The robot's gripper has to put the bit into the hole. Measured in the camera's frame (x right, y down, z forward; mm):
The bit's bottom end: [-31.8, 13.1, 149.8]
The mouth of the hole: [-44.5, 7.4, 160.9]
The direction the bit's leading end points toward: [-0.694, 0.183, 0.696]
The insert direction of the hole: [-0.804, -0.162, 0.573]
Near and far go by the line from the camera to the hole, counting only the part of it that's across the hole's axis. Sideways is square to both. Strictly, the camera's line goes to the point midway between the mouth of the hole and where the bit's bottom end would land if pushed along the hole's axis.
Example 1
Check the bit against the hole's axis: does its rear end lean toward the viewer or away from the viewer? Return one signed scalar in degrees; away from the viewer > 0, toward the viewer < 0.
-15
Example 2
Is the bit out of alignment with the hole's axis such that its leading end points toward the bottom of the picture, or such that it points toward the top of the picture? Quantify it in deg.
Down, 16°
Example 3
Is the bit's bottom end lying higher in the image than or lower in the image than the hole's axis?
Lower
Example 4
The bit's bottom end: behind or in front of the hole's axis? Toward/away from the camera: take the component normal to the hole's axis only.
In front
